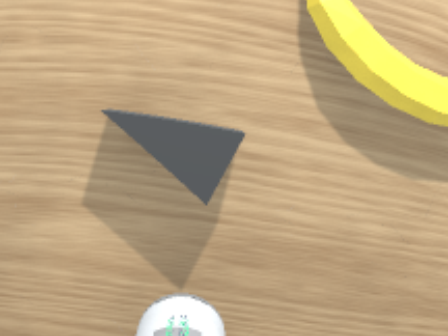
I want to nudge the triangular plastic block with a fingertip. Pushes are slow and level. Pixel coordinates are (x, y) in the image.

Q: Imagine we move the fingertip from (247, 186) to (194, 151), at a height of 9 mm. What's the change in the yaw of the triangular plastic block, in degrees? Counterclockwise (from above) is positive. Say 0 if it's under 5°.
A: 0
